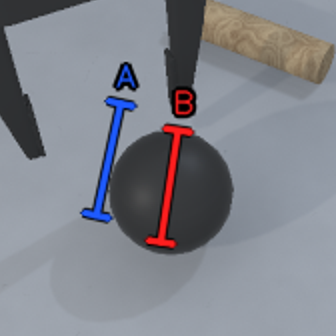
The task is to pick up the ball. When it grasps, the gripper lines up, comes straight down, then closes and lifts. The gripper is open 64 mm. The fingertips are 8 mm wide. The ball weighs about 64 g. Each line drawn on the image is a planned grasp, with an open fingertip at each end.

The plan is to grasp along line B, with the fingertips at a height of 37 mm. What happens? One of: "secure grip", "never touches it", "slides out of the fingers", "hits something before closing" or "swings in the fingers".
secure grip
